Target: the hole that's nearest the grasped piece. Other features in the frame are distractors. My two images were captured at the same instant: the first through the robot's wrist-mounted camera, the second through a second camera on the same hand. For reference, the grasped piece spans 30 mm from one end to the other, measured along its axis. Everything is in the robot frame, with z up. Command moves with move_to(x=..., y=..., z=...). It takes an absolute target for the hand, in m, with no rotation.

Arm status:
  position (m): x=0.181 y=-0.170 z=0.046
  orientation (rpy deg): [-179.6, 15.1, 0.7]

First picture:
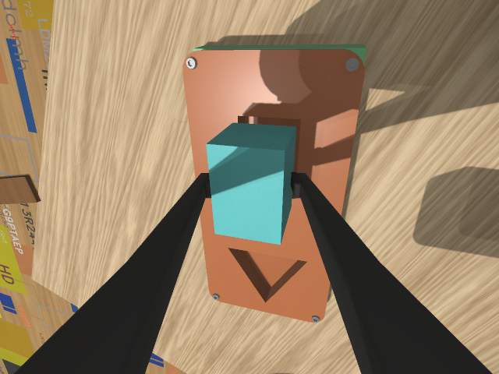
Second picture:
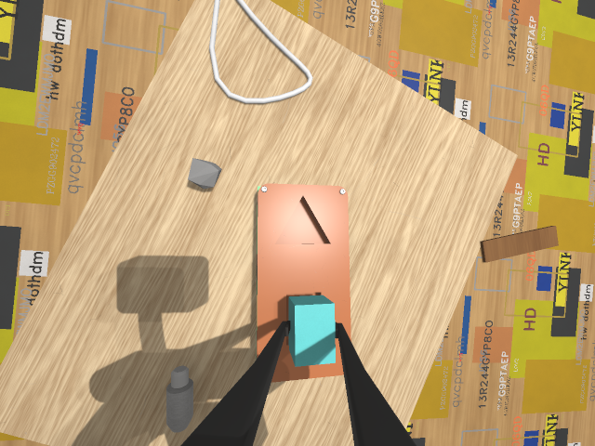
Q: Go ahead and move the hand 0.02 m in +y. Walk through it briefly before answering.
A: Now at x=0.181 y=-0.170 z=0.046
Move by x=0.000 y=0.020 z=0.000
x: 0.181 + 0.000 = 0.181
y: -0.170 + 0.020 = -0.150
z: 0.046 + 0.000 = 0.046
Answer: move_to(x=0.181, y=-0.150, z=0.046)
